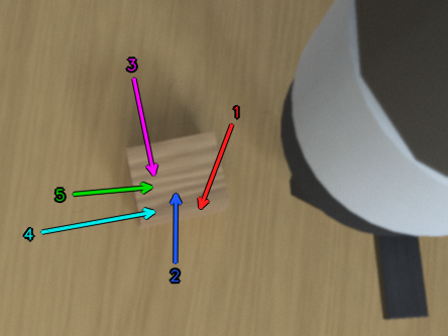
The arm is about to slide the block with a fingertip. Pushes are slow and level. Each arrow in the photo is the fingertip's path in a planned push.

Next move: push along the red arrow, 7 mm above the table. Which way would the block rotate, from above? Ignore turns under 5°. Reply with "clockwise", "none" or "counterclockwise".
clockwise
